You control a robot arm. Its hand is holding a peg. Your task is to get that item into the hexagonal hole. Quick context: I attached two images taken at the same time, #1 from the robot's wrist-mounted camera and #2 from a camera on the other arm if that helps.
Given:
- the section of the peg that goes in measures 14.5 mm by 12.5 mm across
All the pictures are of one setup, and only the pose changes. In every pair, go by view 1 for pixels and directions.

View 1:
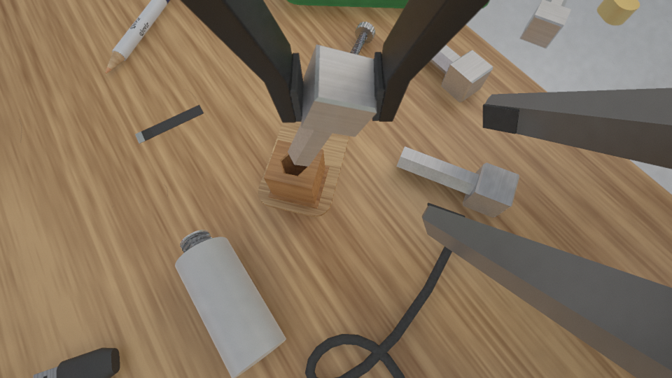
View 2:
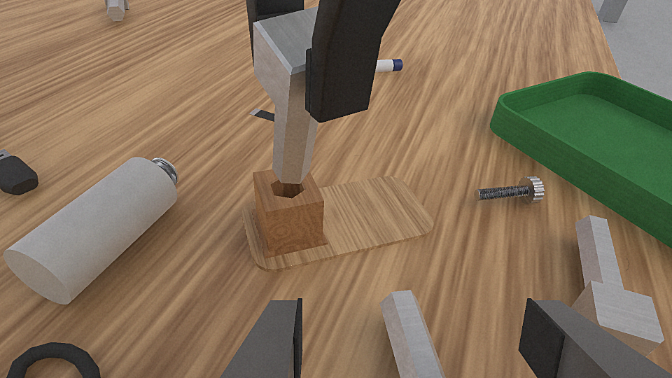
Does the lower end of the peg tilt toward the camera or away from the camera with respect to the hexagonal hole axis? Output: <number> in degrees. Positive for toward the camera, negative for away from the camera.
-11

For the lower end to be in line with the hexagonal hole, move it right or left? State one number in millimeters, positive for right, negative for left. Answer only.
-5.2

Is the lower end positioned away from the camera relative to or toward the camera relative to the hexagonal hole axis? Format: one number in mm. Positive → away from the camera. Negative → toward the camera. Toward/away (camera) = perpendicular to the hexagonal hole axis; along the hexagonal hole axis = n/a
-2.7
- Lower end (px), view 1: [302, 153]
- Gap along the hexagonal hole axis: 12.8 mm

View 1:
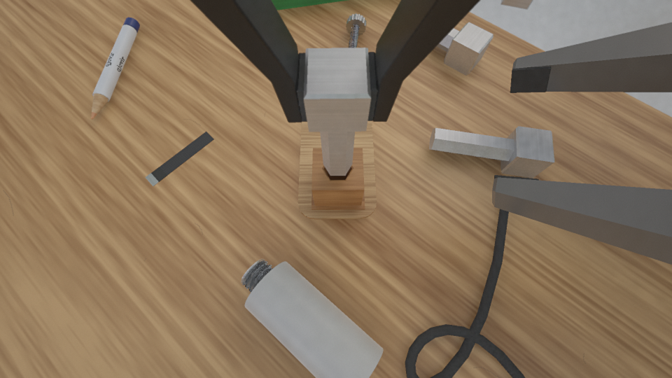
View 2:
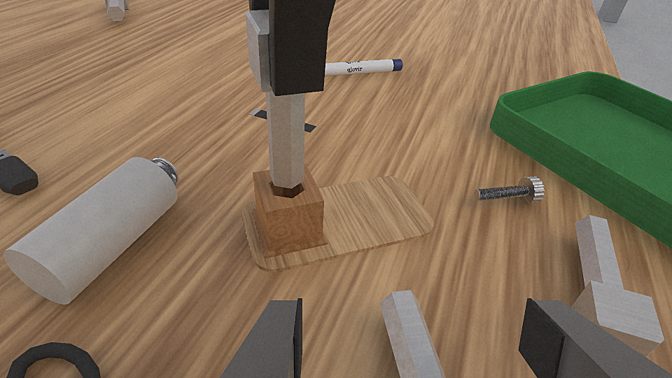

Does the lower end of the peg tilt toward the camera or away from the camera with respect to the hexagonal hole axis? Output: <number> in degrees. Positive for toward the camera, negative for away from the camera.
0

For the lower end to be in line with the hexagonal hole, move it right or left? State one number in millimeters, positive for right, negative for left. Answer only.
0.0

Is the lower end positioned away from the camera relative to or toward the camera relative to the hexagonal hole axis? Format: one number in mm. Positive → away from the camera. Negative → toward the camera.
0.0
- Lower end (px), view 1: [337, 164]
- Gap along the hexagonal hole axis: 4.5 mm

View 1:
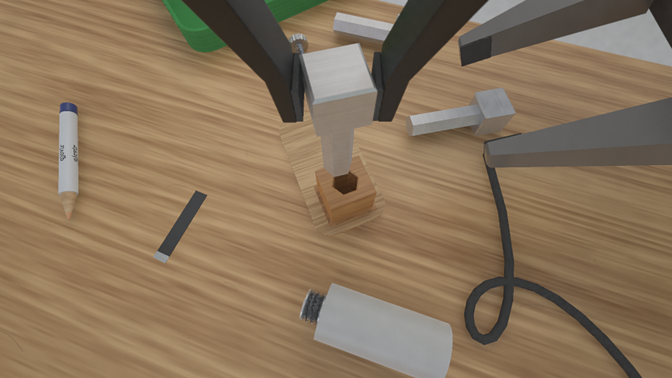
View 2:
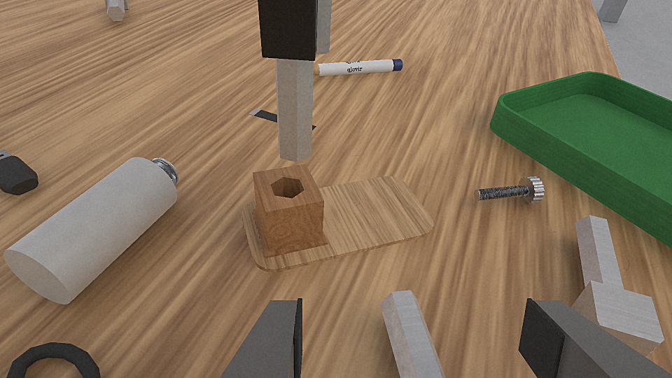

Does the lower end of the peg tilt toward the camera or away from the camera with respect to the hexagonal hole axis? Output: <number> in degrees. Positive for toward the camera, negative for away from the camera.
0

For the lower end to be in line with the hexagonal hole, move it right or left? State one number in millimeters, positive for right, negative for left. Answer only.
4.1

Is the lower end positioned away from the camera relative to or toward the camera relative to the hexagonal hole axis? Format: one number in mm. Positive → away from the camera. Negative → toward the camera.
2.7
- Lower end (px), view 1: [337, 164]
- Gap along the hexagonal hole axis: 14.9 mm

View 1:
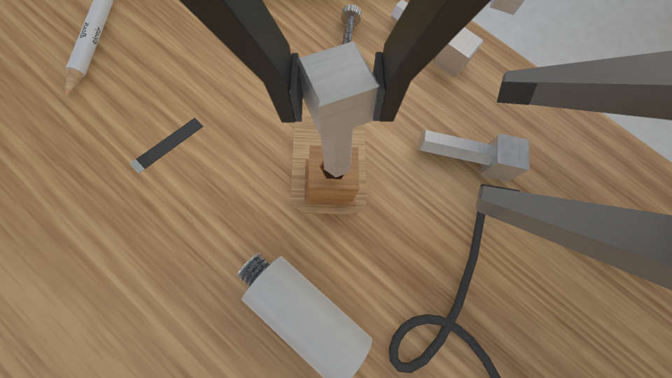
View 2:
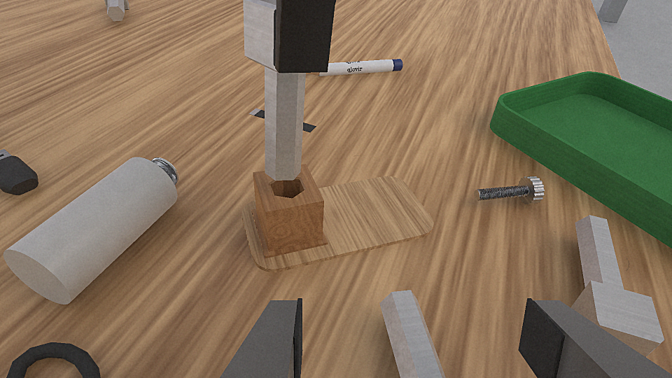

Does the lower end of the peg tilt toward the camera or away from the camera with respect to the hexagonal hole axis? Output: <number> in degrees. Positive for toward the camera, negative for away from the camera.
3

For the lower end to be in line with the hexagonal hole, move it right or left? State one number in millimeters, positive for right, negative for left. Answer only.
-1.4

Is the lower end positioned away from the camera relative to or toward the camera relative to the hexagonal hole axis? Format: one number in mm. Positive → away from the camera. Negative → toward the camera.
-1.6
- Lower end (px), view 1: [337, 164]
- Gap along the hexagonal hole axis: 8.5 mm

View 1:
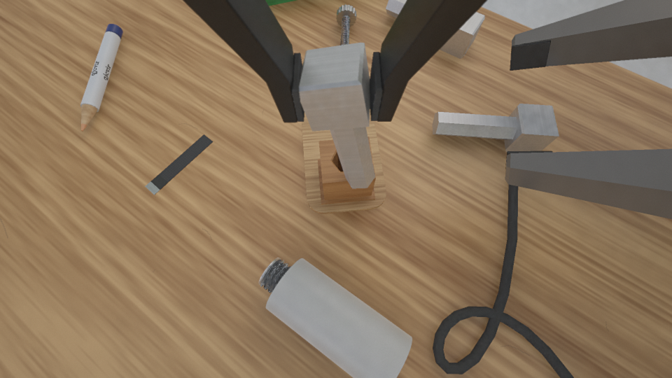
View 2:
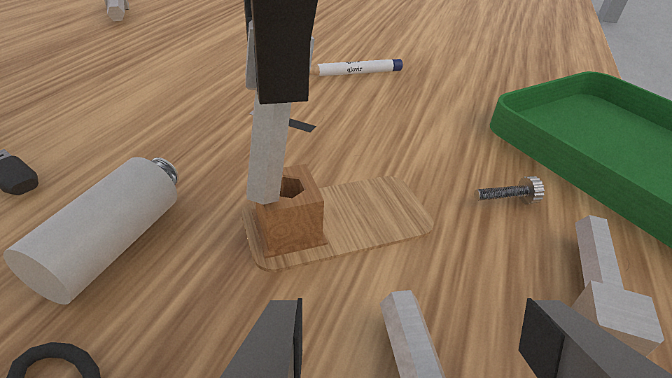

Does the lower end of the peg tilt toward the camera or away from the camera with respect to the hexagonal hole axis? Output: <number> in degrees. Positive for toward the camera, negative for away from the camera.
9

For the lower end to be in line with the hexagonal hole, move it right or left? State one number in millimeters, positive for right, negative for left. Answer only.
-7.6

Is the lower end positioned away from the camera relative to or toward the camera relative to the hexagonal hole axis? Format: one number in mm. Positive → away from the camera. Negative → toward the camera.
-10.2
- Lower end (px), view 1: [360, 177]
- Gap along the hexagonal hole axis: 1.9 mm

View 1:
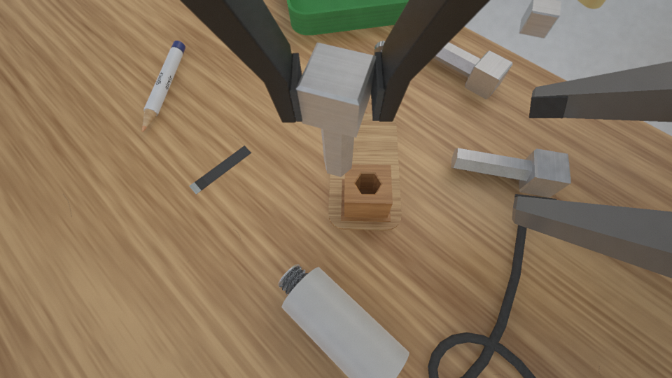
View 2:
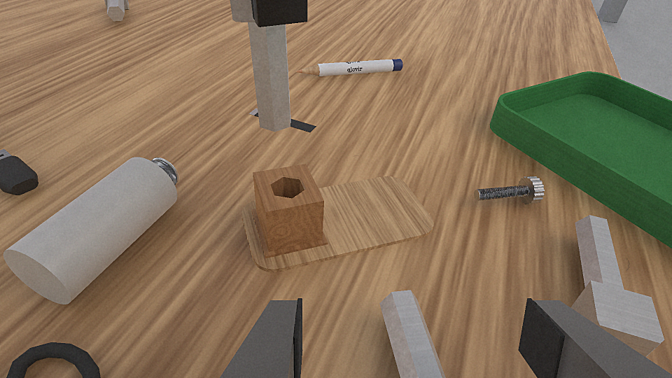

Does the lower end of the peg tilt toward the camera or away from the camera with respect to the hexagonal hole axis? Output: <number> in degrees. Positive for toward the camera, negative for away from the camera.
-2

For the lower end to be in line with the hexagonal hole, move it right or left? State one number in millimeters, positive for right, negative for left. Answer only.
16.6
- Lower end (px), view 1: [337, 164]
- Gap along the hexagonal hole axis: 21.4 mm
